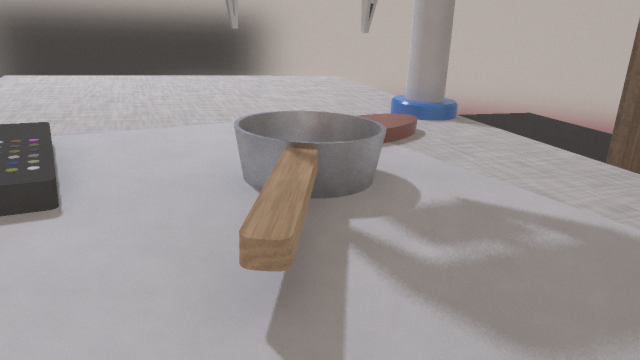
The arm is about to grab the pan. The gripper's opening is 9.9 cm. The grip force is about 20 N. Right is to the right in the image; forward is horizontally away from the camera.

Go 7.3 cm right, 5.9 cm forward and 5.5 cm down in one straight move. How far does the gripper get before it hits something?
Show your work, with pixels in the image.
Path of the gripper's tip: (302, 30) to (383, 96)
Height above the table: 11.1 cm to 5.5 cm
Nothing is in the way.
Answer: All the way
